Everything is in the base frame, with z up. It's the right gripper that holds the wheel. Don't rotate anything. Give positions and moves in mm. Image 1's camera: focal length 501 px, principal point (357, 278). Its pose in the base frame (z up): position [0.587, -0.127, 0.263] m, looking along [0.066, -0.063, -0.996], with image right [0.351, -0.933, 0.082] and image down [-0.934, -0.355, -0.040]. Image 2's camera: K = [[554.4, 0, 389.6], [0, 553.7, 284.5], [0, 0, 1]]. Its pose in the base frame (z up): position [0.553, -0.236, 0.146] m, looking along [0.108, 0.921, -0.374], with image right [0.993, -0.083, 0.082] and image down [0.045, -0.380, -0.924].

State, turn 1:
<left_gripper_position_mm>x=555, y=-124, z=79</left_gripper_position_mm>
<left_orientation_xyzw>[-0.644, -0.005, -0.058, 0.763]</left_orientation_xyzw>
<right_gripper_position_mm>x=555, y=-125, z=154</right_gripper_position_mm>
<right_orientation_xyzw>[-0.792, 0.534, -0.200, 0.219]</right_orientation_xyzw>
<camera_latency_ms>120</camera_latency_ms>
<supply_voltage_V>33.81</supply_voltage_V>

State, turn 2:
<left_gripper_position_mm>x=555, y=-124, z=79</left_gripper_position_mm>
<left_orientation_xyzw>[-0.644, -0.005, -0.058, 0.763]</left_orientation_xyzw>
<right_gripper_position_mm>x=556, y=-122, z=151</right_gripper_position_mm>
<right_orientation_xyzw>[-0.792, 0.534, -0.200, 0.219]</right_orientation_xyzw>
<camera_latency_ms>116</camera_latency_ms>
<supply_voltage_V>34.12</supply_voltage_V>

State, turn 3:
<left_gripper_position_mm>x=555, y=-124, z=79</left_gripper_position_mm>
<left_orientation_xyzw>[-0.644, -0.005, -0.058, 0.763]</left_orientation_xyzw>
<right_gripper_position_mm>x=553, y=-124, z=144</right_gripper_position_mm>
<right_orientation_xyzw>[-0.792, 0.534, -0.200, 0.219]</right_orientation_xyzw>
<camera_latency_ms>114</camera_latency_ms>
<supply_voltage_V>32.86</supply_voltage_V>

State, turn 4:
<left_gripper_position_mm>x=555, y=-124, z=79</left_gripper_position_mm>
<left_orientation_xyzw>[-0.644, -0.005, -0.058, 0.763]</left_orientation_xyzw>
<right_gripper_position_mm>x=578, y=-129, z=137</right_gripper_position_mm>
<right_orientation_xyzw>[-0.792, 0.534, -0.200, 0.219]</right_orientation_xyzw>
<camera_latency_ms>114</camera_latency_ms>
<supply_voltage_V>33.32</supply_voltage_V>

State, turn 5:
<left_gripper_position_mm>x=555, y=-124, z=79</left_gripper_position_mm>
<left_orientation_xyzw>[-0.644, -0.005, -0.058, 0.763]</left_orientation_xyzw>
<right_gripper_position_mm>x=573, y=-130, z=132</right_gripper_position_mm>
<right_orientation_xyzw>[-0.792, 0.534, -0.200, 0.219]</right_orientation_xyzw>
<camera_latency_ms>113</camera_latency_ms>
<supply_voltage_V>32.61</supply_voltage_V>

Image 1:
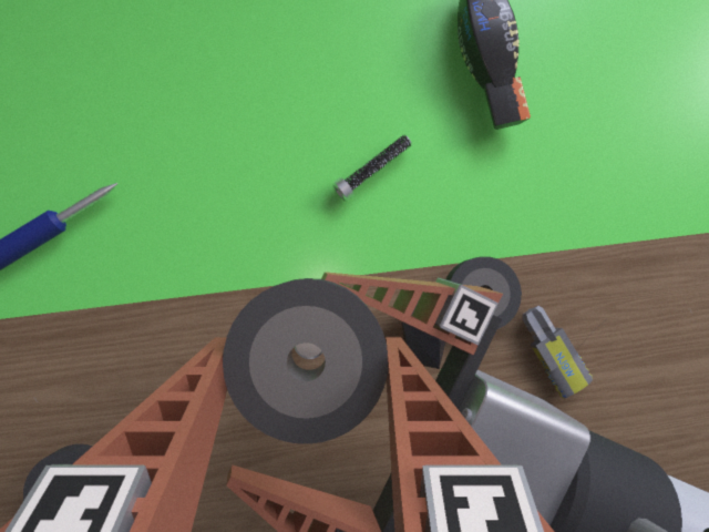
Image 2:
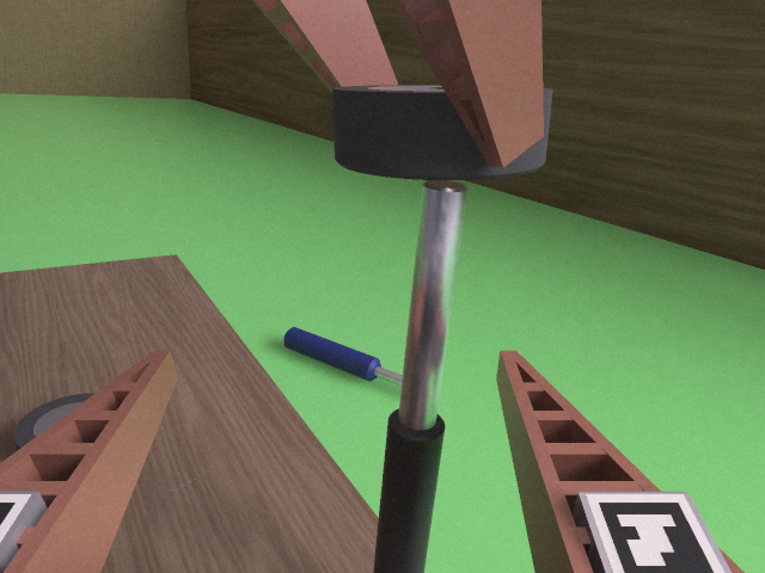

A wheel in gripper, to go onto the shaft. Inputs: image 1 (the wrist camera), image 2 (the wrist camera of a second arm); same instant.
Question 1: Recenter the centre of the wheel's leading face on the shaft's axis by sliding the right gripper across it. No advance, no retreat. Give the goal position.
x=575, y=-129, z=132
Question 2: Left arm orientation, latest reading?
[-0.644, -0.005, -0.058, 0.763]
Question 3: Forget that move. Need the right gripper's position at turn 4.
x=578, y=-129, z=137
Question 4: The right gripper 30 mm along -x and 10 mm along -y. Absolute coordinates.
x=543, y=-140, z=132
